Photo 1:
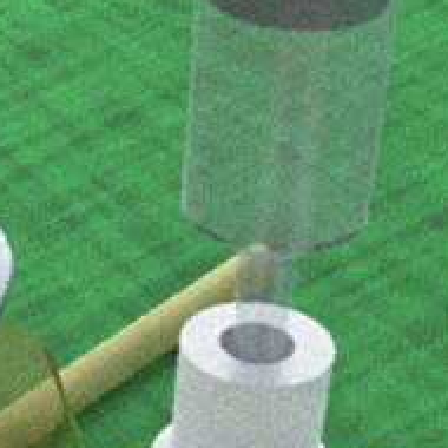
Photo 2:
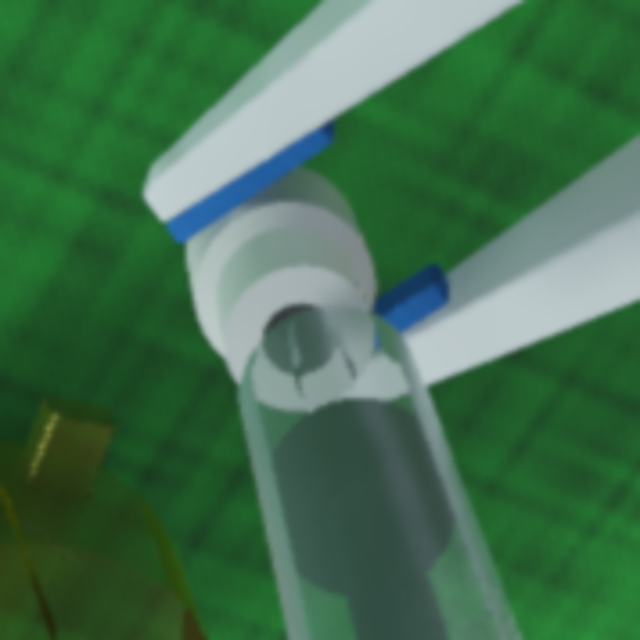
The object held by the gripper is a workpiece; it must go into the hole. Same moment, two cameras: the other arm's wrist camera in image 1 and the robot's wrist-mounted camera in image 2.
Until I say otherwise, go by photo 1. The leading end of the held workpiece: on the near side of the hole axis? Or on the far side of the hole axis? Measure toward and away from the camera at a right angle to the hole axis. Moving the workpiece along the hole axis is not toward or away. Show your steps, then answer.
Photo 1: tip at x=258, y=349, hole at x=257, y=343
Photo 2: tip at x=312, y=332, hole at x=299, y=339
Let g be the gap along the axis, d the offset away from photo 1's camera, and s the offset to the right in photo 1
s ≈ 0.2 mm
In photo 1 it looks -0.4 mm out along the axis: 0.84 g + 0.54 d = -0.4
In photo 2 it looks 1.1 mm across the axis (right is positive): -0.99 d - 0.12 s = 1.1
Solving: g = 0.3 mm, d = -1.1 mm
Answer: near side

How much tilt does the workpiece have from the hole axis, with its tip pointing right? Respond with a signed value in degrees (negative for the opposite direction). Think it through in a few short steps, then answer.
Tip at x=258, y=349
20 mm back along its center line: x=284, y=105
If it were straight, that would be at x=289, y=106
The difference has a component of 5.0 px left
At about 14.72 px/mm, that's 5.0 / 14.72 = 0.3 mm
Its rear end leans asin(0.3 / 20) = 1° that way, so its tip points right
Answer: 1
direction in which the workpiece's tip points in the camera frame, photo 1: [0.01, 0.81, 0.58]
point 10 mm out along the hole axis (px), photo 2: x=313, y=385
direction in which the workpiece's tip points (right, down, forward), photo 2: [-0.02, -0.49, 0.87]
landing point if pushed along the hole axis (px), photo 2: x=311, y=331
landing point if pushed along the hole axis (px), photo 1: x=258, y=351

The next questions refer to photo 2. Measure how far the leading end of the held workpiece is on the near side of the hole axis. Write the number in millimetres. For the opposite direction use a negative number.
0.3
